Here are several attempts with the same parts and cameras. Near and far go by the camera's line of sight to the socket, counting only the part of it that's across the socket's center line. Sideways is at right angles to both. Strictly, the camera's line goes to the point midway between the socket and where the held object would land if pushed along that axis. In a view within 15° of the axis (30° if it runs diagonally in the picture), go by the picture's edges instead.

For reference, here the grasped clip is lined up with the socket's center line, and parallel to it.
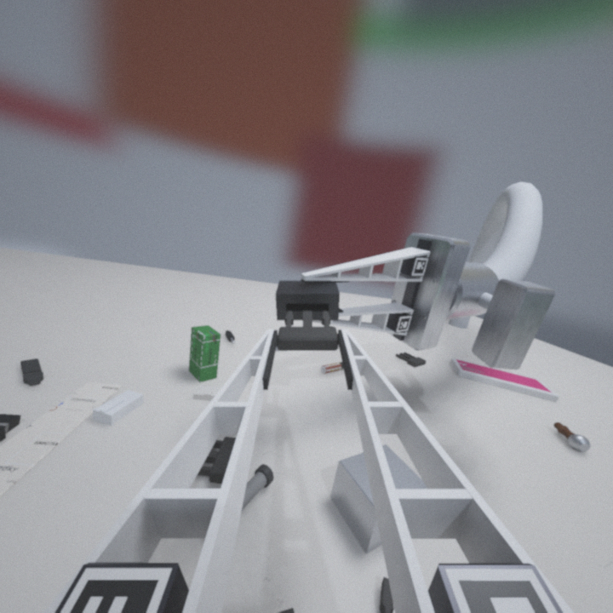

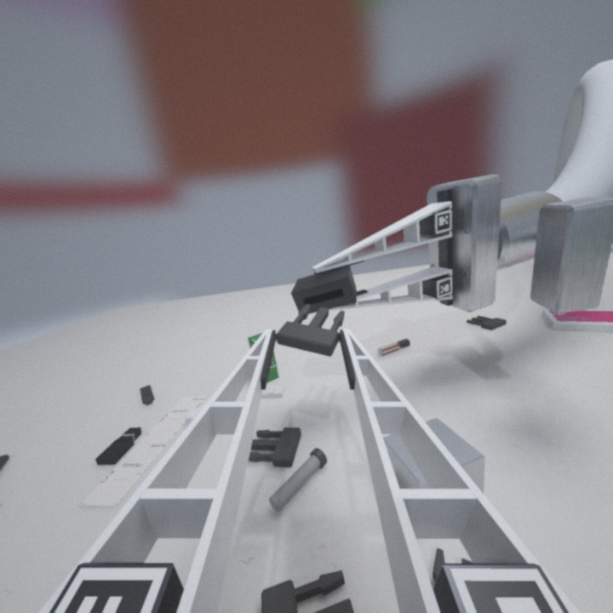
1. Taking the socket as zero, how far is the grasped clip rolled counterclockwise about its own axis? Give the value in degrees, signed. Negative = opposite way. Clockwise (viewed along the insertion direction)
-19

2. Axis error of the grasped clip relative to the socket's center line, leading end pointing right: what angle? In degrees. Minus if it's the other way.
12

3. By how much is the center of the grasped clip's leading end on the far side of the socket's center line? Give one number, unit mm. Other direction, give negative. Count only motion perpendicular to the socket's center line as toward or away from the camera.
-1.8

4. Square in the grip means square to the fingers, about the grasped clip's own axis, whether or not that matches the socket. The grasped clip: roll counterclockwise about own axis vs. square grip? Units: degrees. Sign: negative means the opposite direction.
2

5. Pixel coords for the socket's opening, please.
(323, 297)

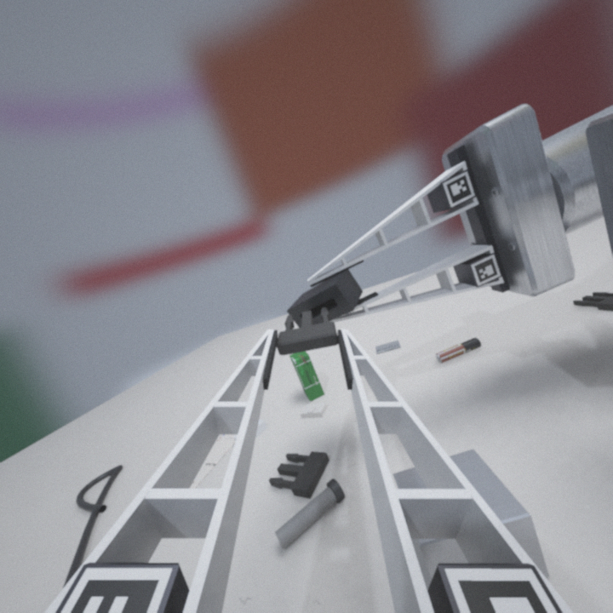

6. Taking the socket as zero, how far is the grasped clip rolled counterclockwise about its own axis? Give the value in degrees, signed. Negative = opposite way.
-24

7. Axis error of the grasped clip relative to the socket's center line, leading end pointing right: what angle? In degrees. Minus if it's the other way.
-16

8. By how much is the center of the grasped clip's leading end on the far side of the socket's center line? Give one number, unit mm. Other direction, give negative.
3.7

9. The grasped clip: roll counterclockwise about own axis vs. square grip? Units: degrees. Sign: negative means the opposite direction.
13

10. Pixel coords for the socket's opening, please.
(317, 310)

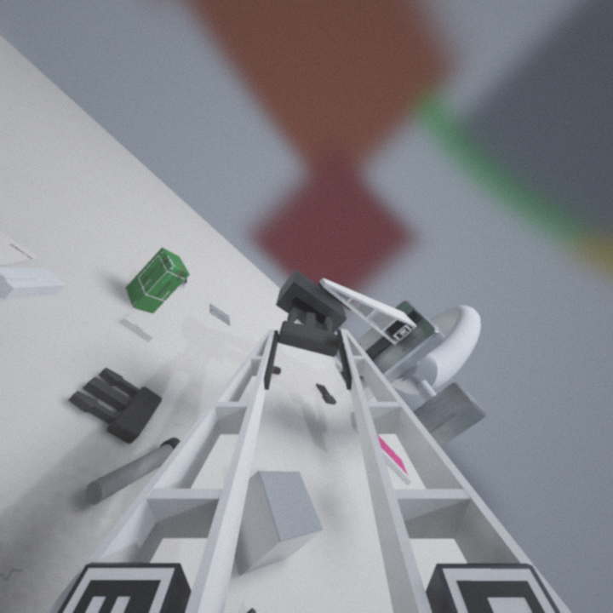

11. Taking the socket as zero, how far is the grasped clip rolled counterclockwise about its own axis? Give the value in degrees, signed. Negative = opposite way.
22

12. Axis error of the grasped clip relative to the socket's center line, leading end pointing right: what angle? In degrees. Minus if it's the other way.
2

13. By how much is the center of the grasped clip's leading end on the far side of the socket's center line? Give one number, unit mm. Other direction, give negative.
1.7

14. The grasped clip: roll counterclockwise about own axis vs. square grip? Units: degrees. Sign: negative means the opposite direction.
-15

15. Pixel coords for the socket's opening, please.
(311, 312)

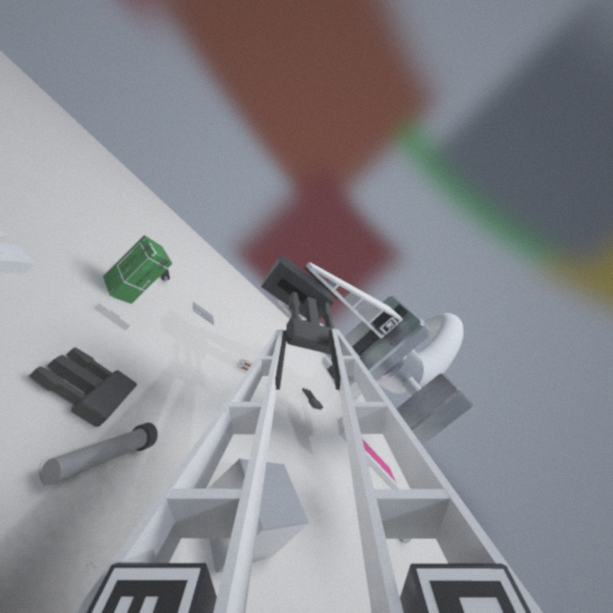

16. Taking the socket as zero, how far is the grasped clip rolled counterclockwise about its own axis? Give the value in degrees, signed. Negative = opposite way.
12

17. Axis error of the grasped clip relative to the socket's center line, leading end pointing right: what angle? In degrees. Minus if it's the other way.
-1

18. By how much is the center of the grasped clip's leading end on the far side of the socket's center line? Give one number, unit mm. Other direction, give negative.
3.0

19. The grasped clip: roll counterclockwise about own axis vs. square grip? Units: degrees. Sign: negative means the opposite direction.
-28

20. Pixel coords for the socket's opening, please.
(297, 294)

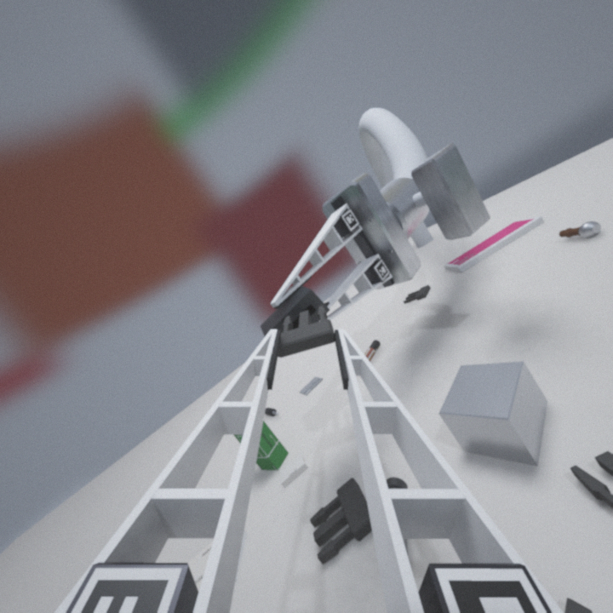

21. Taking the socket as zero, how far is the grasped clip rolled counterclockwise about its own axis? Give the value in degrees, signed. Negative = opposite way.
-22

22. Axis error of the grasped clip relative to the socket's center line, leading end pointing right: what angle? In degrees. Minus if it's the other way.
15

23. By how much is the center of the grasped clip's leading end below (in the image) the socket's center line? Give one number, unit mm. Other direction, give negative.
-6.4

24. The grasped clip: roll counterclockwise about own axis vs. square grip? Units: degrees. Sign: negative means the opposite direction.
19

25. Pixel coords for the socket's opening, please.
(298, 322)

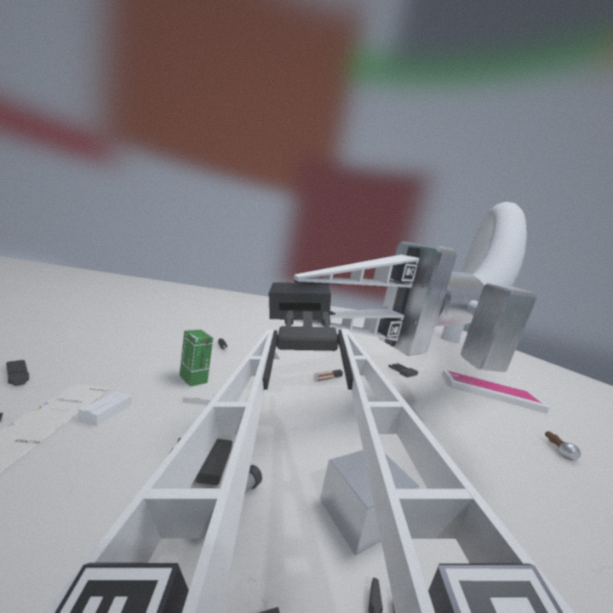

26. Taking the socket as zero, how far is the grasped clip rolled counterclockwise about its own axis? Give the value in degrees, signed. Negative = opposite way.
0

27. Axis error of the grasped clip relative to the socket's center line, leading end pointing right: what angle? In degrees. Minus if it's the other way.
1

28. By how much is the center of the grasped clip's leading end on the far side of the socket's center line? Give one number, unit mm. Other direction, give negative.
-0.2

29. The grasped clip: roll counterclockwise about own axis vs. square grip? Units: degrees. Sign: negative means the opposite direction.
-2

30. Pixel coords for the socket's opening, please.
(299, 306)

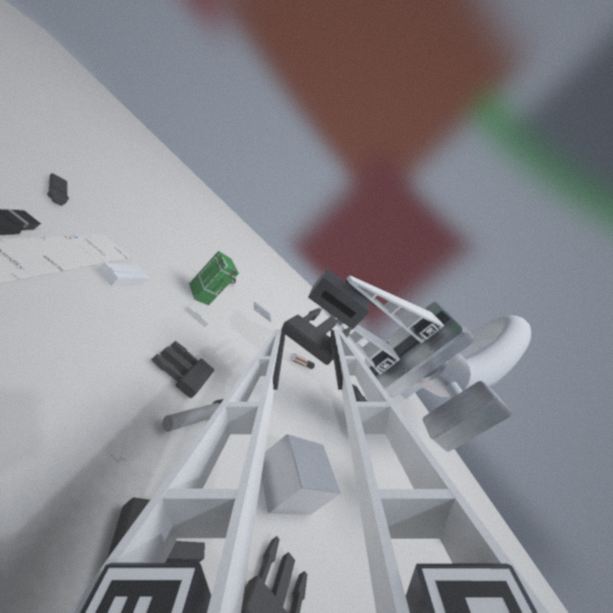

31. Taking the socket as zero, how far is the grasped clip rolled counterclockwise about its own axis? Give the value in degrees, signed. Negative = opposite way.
11

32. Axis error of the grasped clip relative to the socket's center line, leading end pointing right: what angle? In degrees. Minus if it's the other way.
20

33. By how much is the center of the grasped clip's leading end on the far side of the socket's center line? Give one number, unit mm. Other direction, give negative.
-1.2

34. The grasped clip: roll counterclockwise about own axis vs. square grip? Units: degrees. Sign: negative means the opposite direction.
-26

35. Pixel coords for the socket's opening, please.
(338, 304)
